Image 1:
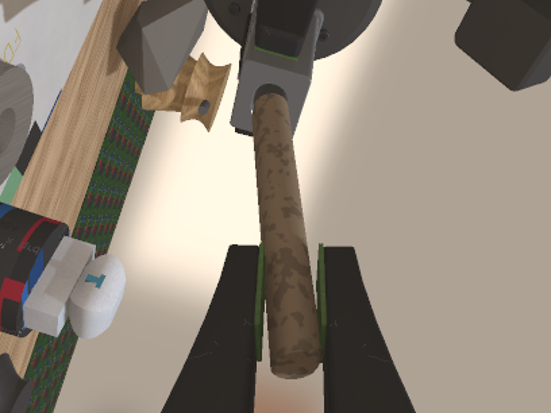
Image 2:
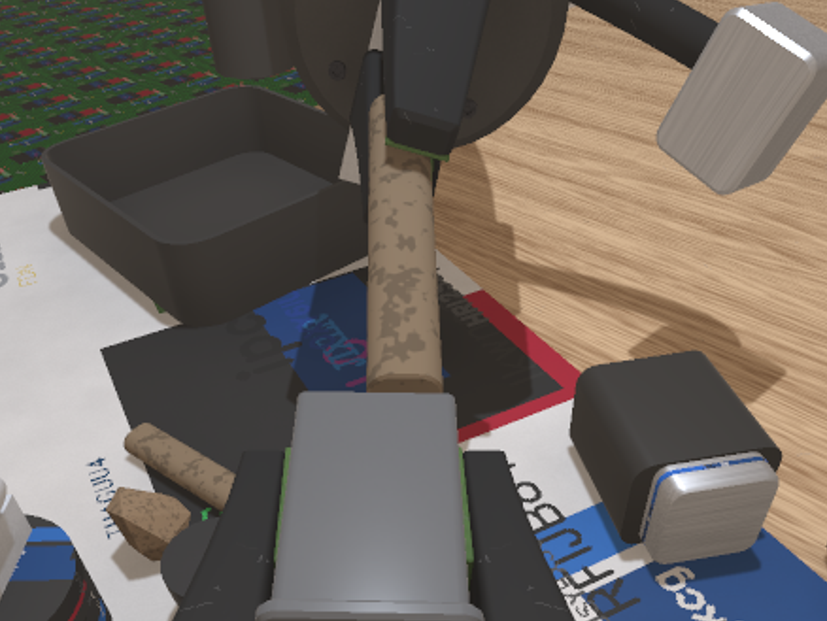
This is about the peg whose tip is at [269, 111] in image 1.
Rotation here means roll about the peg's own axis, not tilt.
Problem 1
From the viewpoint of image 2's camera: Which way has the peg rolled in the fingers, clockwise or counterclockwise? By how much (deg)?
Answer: counterclockwise, 12°
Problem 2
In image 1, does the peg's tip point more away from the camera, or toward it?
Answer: away
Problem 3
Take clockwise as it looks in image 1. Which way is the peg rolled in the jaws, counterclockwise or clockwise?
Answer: clockwise
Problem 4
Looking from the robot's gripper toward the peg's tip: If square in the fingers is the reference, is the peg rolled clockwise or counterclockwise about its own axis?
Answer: clockwise
